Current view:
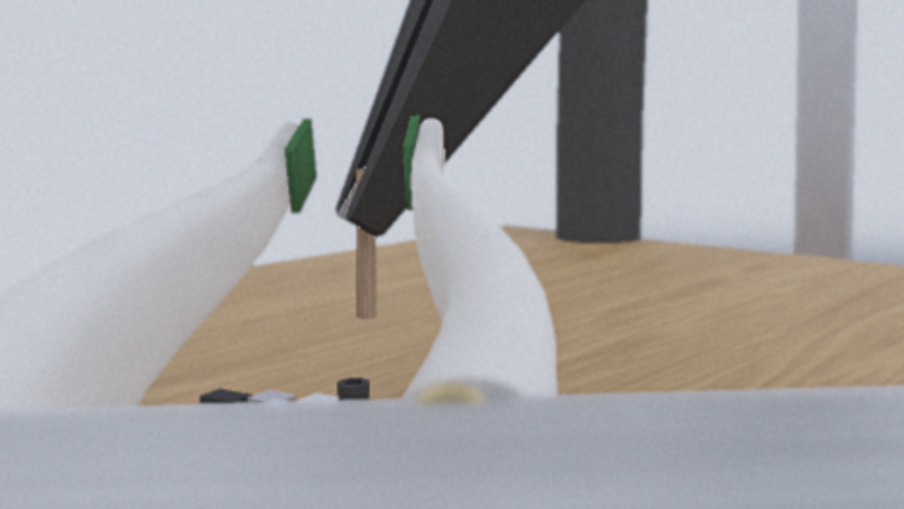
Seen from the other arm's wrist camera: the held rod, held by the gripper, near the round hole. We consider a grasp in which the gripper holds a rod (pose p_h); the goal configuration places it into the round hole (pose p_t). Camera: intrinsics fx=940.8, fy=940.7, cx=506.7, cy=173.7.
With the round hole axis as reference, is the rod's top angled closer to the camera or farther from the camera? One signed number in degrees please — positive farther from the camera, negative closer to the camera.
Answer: -4
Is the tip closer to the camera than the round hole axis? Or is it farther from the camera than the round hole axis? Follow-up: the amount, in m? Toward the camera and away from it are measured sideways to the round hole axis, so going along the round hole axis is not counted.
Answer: farther, 0.002 m
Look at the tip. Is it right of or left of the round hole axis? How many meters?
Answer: right, 0.003 m
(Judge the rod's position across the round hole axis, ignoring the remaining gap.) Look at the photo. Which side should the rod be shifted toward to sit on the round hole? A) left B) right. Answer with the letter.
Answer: A
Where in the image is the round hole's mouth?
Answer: (353, 382)
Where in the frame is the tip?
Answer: (366, 316)
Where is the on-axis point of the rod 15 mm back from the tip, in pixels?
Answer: (366, 247)
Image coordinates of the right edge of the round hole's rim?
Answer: (363, 381)
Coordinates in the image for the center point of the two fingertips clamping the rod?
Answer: (356, 226)
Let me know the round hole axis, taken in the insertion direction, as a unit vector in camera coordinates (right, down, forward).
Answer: [0.01, 1.00, 0.08]
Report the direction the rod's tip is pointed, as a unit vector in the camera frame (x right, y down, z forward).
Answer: [-0.02, 0.99, 0.15]
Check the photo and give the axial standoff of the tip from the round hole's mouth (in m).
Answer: 0.014 m
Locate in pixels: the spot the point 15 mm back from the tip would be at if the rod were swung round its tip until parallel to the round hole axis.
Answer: (365, 246)
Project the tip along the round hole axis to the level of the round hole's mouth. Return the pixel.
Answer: (367, 378)
